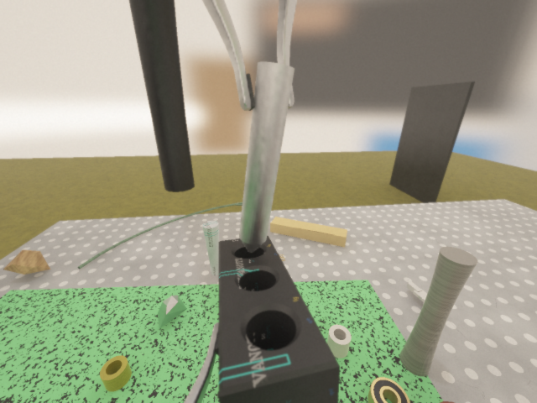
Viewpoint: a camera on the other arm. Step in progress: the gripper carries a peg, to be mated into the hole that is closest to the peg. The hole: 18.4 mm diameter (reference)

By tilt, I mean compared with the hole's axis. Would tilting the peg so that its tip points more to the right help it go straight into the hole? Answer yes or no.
yes
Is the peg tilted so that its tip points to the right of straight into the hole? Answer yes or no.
no
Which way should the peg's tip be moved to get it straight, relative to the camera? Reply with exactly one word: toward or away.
toward
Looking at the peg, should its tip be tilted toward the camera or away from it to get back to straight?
toward
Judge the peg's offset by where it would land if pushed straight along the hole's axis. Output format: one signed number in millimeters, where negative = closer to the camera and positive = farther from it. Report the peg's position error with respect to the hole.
-2
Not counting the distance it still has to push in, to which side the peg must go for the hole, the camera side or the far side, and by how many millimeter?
To the far side, 2 mm.
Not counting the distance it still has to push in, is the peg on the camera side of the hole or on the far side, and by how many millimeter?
On the camera side, 2 mm.
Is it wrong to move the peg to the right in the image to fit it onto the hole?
Yes
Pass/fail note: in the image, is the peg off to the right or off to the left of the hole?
Off to the right
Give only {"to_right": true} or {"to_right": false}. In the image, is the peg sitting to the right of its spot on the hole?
{"to_right": true}
